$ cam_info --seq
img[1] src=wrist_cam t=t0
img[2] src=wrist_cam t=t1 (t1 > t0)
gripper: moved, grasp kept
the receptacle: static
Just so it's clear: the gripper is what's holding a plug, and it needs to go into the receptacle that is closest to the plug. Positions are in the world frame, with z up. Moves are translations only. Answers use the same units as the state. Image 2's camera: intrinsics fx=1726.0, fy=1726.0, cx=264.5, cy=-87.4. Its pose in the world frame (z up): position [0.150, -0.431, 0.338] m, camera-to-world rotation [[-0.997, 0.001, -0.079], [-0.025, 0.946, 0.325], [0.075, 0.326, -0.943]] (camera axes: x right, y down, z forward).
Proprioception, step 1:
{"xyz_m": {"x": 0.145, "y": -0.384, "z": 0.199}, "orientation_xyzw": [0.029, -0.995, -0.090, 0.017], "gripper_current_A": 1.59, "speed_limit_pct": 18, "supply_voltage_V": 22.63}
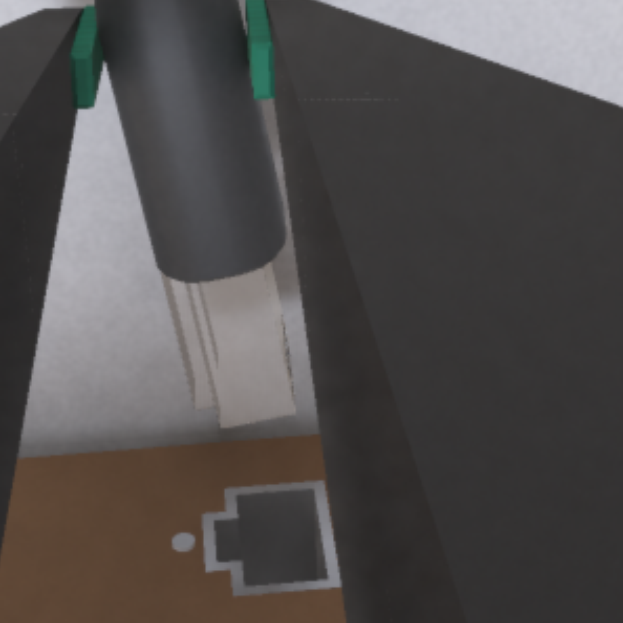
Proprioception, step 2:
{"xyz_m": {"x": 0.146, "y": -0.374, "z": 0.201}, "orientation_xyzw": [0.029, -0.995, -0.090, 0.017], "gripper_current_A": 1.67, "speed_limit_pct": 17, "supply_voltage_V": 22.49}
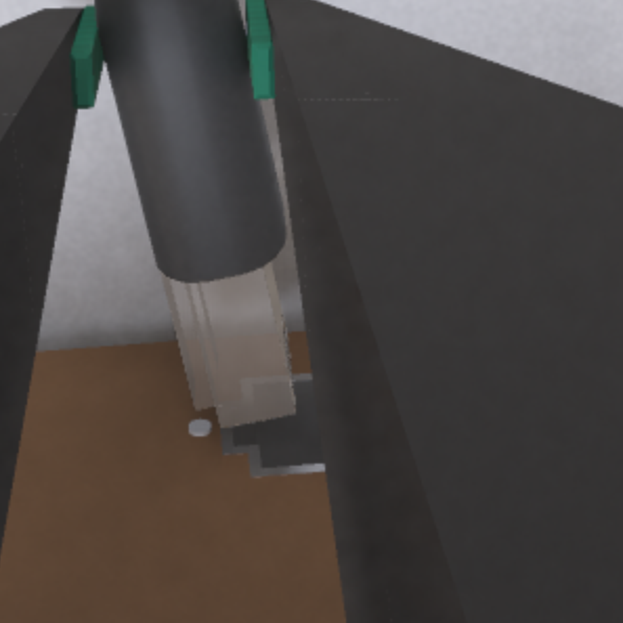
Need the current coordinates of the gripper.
{"x": 0.146, "y": -0.374, "z": 0.201}

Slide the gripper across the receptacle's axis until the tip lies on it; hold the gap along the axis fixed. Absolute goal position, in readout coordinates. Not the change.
{"x": 0.143, "y": -0.374, "z": 0.203}

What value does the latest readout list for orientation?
[0.029, -0.995, -0.090, 0.017]
